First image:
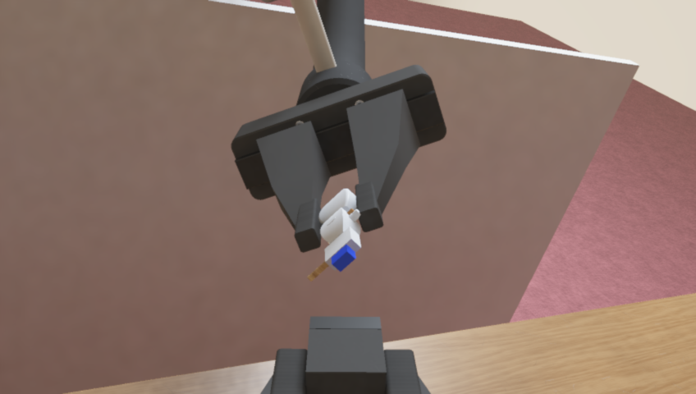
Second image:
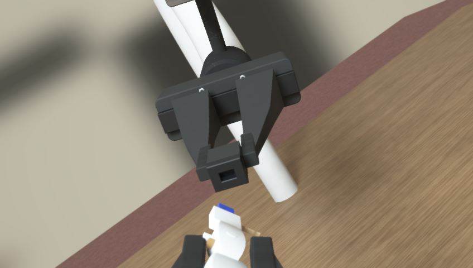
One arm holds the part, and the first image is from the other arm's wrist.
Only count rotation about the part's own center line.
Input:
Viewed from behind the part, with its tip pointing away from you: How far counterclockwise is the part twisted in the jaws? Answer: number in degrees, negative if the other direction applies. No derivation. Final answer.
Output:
-24.6
